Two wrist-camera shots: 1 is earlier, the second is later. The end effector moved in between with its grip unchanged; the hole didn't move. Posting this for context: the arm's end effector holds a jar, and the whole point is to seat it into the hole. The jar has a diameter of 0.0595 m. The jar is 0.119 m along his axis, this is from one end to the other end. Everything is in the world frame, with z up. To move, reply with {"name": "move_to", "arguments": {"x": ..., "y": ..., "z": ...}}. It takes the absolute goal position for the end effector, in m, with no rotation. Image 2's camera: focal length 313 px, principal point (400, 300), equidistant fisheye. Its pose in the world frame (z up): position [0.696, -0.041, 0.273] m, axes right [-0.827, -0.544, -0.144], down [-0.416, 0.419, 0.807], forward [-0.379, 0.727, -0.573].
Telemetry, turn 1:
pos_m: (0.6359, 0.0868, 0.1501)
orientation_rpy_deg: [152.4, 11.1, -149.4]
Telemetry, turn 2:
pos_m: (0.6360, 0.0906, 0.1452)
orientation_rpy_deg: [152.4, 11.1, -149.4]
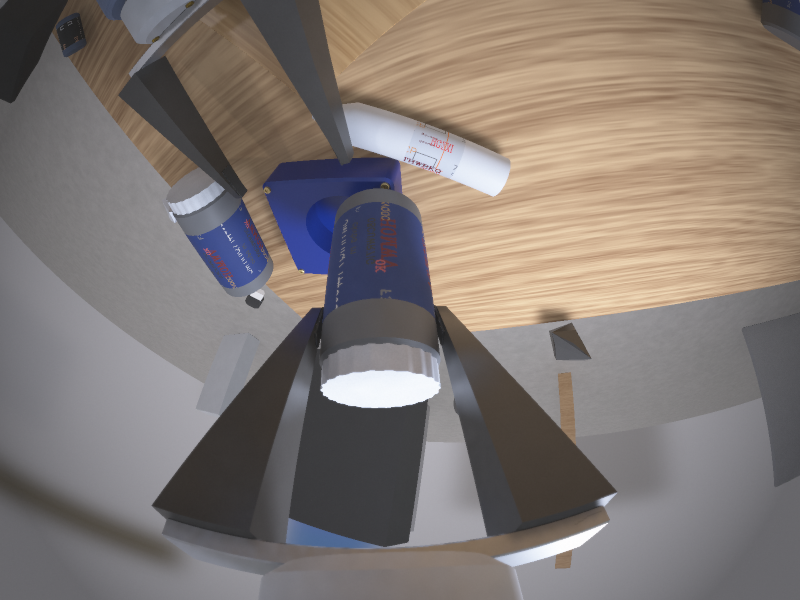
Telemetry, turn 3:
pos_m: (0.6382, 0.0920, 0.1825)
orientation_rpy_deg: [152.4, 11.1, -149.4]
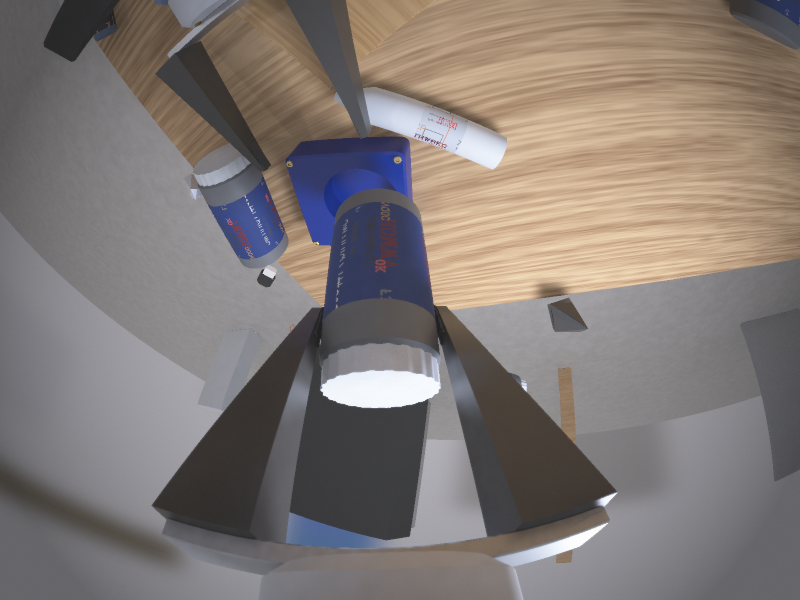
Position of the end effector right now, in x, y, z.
(0.6382, 0.0920, 0.1825)
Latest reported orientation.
[152.4, 11.1, -149.4]
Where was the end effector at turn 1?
(0.6359, 0.0868, 0.1501)
